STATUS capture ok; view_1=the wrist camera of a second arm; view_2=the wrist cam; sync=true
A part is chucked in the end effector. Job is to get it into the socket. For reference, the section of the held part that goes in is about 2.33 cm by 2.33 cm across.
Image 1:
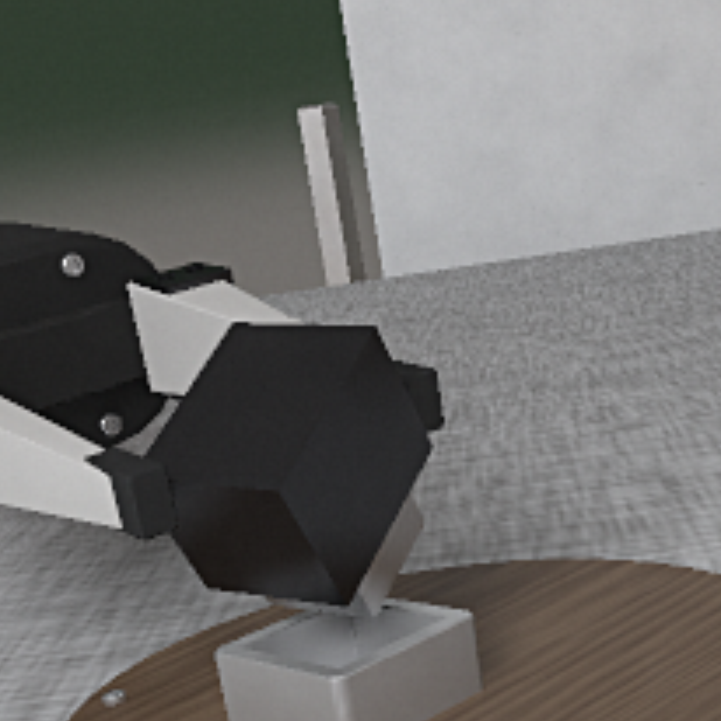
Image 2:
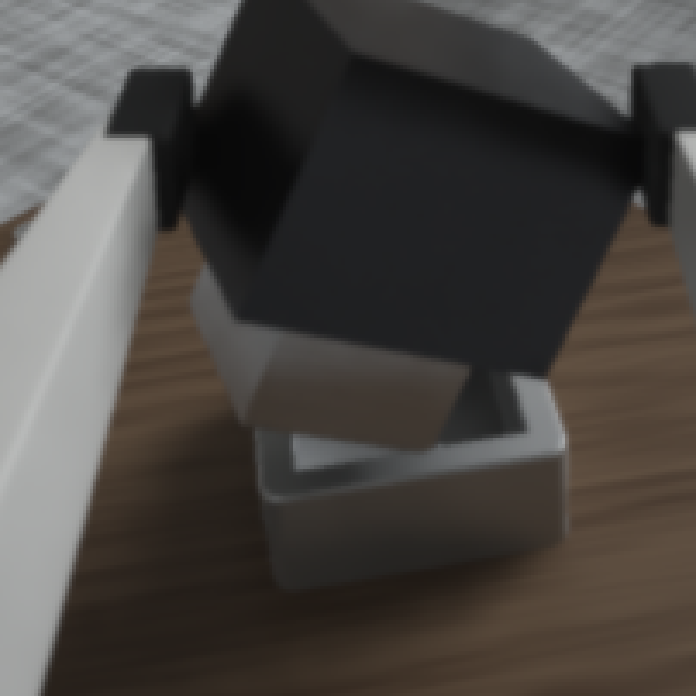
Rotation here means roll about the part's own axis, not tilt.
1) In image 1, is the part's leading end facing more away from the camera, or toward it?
Away
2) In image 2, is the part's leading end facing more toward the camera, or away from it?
Away
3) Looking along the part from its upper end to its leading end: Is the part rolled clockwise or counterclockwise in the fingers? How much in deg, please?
24 deg counterclockwise
